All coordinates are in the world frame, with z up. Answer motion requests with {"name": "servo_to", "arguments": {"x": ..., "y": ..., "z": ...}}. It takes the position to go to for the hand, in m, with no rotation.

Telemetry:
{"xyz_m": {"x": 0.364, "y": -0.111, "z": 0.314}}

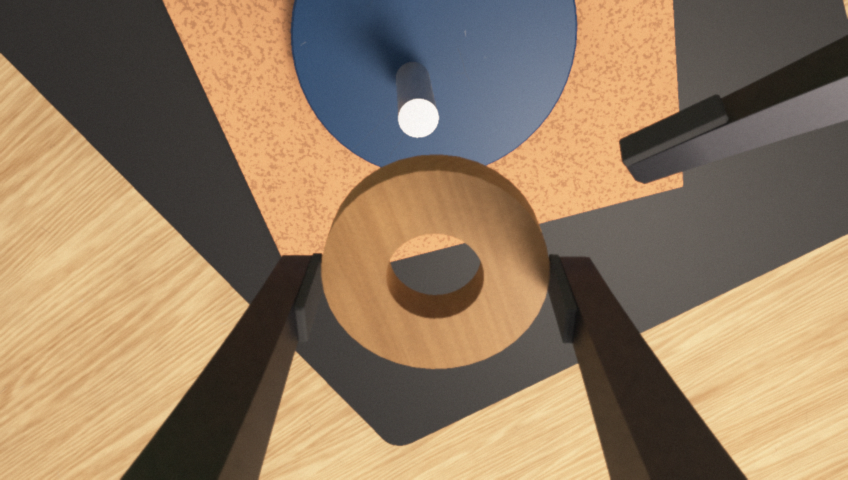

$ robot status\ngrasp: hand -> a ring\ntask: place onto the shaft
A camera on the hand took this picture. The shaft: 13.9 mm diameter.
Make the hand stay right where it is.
{"name": "servo_to", "arguments": {"x": 0.364, "y": -0.111, "z": 0.314}}
